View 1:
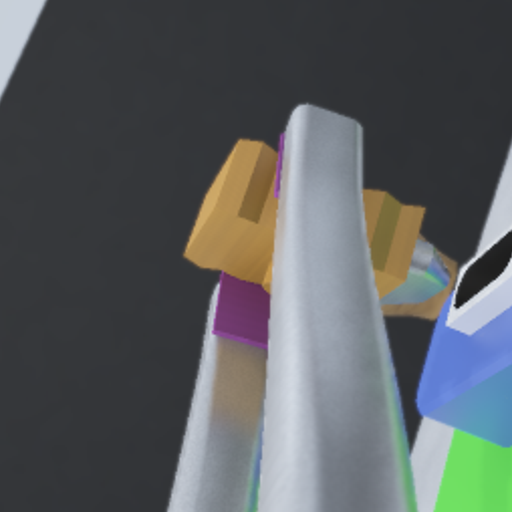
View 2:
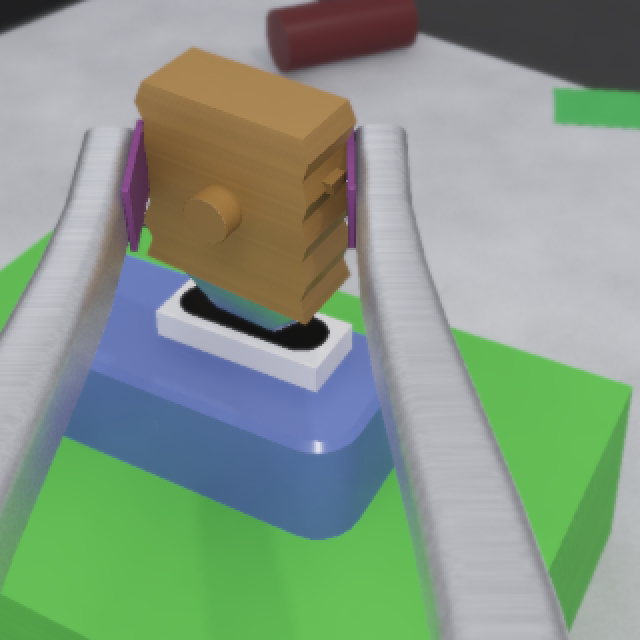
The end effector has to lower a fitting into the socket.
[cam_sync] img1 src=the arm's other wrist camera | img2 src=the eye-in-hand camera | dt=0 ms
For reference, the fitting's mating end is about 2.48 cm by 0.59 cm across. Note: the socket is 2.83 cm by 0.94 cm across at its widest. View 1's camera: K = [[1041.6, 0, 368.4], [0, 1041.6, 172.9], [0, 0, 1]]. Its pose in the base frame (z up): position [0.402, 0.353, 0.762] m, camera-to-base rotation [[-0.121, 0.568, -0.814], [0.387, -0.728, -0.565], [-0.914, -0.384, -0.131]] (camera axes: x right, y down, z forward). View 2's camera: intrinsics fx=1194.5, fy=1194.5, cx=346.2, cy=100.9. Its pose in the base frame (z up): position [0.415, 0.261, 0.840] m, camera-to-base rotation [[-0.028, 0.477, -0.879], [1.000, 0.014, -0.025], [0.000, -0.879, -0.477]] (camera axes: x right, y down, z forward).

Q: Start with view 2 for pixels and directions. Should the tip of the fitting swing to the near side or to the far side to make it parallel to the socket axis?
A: Near side
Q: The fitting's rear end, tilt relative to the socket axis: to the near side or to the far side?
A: Near side
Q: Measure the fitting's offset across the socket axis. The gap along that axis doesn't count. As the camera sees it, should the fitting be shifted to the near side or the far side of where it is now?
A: the far side
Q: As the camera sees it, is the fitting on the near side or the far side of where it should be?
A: the near side
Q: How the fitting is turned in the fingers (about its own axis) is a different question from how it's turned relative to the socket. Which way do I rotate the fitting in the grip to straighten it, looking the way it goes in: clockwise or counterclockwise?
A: counterclockwise
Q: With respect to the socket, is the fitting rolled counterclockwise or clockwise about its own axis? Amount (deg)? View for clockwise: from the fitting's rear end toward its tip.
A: Clockwise, 3 degrees
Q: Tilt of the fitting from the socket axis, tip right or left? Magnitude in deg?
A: Left, 1 degree
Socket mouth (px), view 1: (484, 270)
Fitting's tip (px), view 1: (435, 287)
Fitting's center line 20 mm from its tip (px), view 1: (329, 246)
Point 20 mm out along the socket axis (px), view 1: (384, 229)
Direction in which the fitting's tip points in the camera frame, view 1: [0.91, 0.37, 0.20]
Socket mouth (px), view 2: (253, 316)
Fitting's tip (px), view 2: (248, 312)
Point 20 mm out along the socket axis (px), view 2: (248, 218)
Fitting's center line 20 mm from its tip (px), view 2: (246, 212)
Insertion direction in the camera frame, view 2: [0.00, 0.88, 0.48]
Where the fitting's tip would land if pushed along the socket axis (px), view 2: (251, 358)
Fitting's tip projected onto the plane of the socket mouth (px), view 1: (483, 307)
